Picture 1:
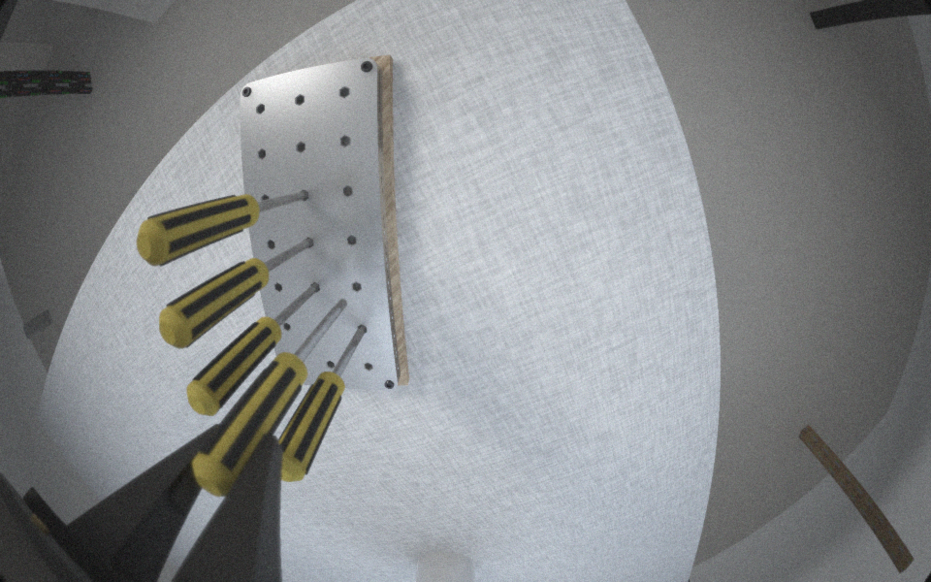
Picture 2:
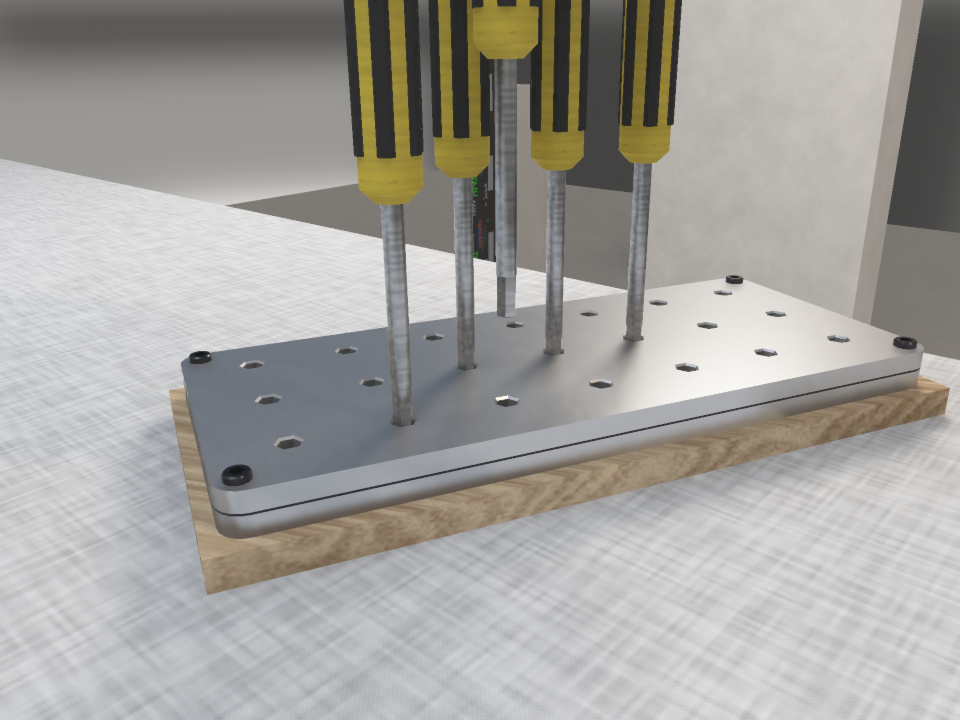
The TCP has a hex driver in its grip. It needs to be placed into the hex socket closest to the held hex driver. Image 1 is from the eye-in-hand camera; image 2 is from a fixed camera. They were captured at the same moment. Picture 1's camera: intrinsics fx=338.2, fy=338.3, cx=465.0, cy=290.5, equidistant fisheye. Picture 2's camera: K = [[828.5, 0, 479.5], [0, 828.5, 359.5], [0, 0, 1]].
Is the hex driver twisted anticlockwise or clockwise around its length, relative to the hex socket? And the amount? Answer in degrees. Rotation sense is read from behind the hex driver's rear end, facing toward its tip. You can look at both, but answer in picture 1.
0°
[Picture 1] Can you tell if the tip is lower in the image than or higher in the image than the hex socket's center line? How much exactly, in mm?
0.0 mm
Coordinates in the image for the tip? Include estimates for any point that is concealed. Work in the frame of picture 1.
(343, 302)
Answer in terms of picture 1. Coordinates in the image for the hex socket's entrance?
(356, 287)
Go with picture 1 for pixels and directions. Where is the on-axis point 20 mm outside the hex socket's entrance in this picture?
(344, 300)
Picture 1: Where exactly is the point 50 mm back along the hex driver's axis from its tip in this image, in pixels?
(302, 353)
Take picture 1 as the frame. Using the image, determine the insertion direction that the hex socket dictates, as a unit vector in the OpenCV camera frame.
[0.00, -0.36, 0.93]
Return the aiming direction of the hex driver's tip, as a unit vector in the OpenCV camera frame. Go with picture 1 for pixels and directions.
[0.01, -0.36, 0.93]
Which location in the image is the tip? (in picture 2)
(506, 315)
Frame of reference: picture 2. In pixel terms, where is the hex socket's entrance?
(506, 401)
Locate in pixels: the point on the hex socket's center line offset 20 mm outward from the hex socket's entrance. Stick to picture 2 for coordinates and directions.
(506, 324)
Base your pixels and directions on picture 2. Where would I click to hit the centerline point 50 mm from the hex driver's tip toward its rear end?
(505, 95)
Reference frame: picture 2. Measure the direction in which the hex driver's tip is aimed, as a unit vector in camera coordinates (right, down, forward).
[0.01, 0.93, 0.36]
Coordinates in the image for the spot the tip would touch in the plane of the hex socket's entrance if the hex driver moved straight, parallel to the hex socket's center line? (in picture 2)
(506, 401)
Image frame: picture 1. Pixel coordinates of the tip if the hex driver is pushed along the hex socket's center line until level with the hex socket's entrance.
(356, 287)
